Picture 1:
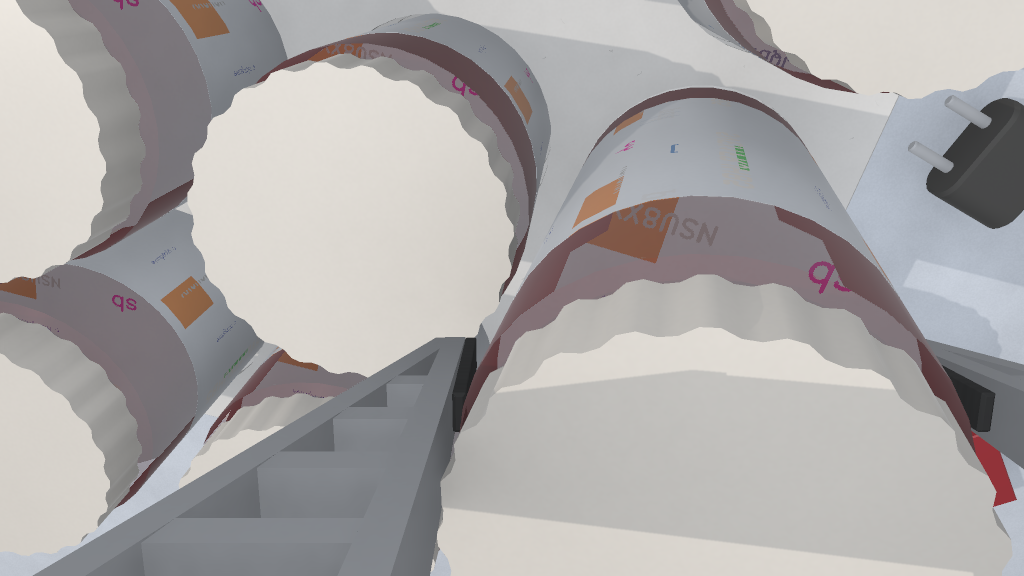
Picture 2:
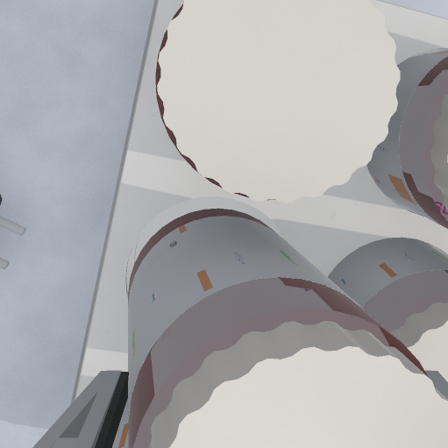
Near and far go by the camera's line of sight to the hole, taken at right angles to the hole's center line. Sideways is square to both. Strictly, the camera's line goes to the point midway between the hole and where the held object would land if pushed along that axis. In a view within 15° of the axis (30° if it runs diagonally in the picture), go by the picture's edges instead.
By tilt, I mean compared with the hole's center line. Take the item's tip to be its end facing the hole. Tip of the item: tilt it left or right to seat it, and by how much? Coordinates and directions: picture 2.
Right by 7°
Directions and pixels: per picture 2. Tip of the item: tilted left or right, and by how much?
Left by 7°
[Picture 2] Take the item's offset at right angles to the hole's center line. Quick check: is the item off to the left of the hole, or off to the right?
It's off to the right.
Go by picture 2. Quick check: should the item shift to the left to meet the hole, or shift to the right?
It should shift to the left.
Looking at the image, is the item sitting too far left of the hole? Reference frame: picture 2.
No
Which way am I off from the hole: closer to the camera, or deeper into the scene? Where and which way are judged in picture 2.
Deeper into the scene.
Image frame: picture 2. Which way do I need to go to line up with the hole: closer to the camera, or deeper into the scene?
Closer to the camera.
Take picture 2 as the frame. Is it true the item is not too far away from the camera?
No
